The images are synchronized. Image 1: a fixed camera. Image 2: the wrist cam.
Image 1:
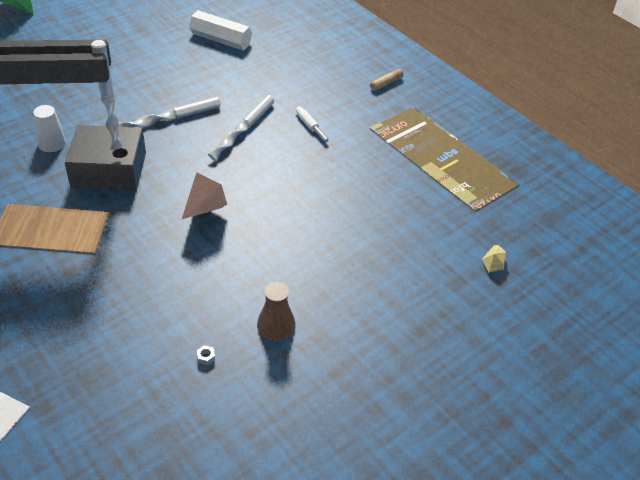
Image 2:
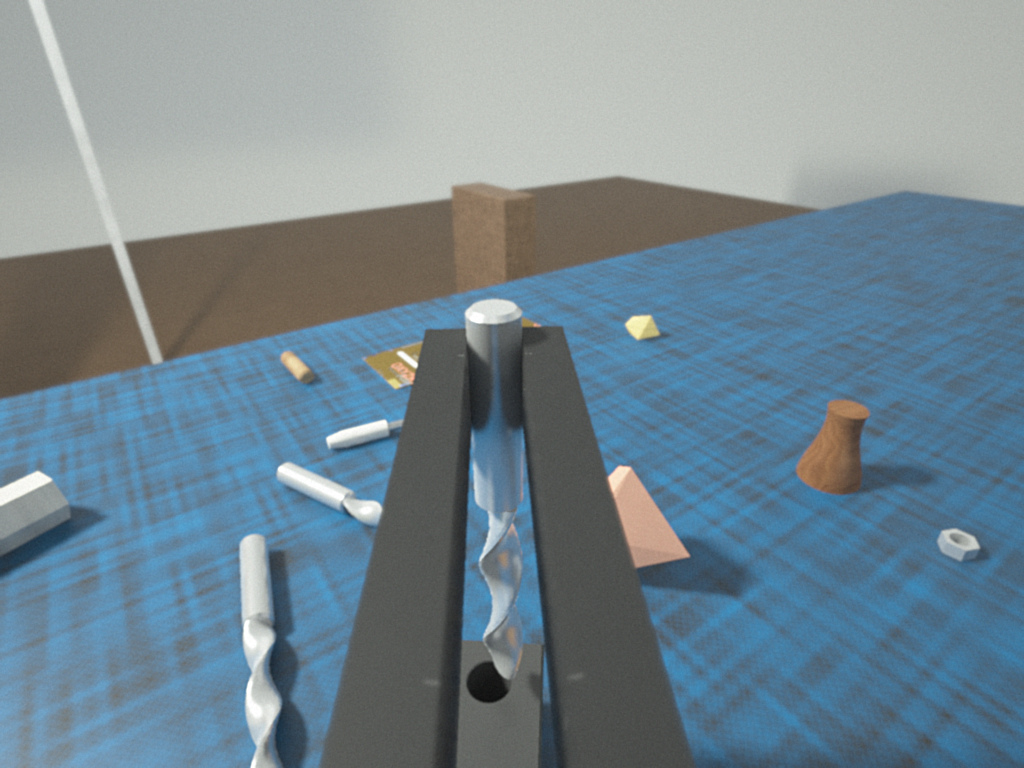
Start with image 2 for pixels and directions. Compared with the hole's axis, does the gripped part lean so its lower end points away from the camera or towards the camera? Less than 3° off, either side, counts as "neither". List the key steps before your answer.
Lower end at (503, 663)
50 mm back along its center line: (498, 484)
If it were straight, that would be at (498, 484)
The difference has a component of 0.0 px away from the camera
At about 3.44 px/mm, that's 0.0 / 3.44 = 0.0 mm
Its upper end leans asin(0.0 / 50) = 0° that way
=> neither
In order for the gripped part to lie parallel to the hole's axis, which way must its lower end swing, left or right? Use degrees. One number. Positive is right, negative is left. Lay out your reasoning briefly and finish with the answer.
Lower end at (503, 663)
50 mm back along its center line: (498, 484)
If it were straight, that would be at (498, 484)
The difference has a component of 0.0 px left
At about 5.5 px/mm, that's 0.0 / 5.5 = 0.0 mm
Its upper end leans asin(0.0 / 50) = 0° that way
=> 0
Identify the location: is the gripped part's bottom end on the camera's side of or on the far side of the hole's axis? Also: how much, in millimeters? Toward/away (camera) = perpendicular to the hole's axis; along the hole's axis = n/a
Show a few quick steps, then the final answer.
Image 2: lower end at (503, 663), hole at (489, 680)
Image 1: lower end at (116, 147), hole at (120, 153)
Let g be the gap along the axis, d the offset away from image 2's camera, and s the offset to the right in image 2
s ≈ 3.4 mm
In image 2 it looks 3.3 mm out along the axis: 0.57 g + 0.82 d - 0.02 s = 3.3
In image 1 it looks 4.1 mm out along the axis: 0.77 g - 0.1 d - 0.63 s = 4.1
Solving: g = 7.9 mm, d = -1.4 mm
=> Camera's side, 1.4 mm
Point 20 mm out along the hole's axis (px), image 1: (116, 130)
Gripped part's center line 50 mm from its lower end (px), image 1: (106, 88)
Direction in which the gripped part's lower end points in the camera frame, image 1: [-0.05, 0.69, 0.72]
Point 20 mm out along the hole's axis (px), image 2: (486, 621)
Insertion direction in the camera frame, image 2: [0.01, 0.88, 0.47]
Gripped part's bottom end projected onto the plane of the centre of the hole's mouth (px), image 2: (504, 685)
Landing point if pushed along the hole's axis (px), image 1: (117, 156)
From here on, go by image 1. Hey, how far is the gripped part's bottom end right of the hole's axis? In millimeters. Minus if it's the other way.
-1.9
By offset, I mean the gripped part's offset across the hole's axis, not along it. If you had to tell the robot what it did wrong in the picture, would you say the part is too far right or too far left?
I'd say it's too far left.
